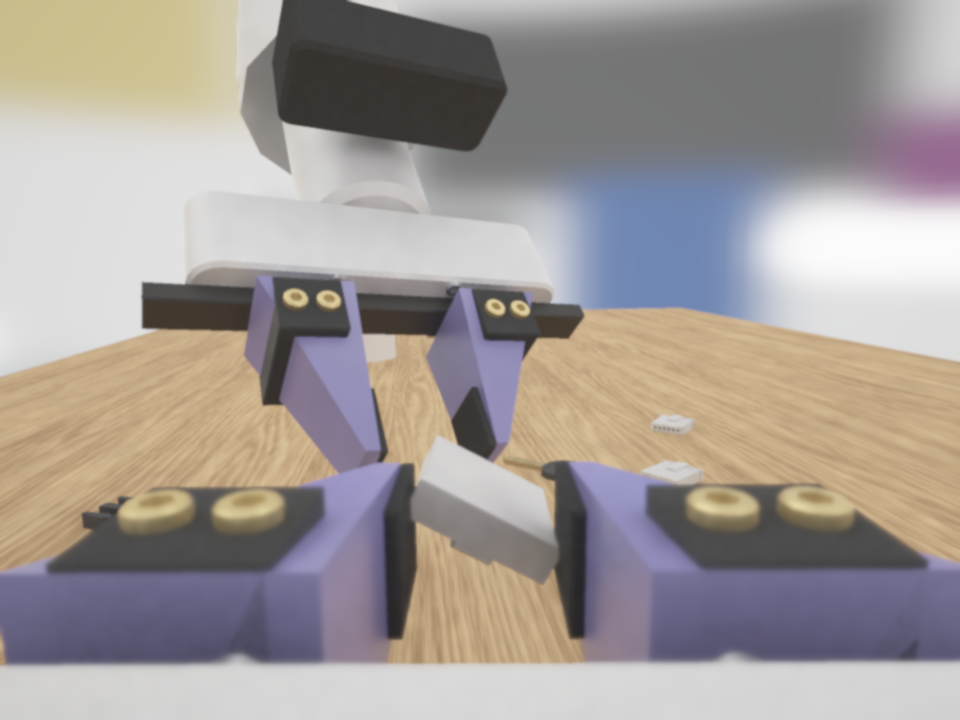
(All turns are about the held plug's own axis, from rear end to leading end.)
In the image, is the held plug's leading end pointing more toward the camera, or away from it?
away

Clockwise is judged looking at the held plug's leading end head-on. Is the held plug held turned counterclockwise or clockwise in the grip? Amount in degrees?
counterclockwise, 28.4°

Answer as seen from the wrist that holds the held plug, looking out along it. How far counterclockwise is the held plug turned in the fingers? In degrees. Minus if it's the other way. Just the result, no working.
-28.4

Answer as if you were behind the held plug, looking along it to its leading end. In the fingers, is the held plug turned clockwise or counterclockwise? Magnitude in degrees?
clockwise, 28.4°
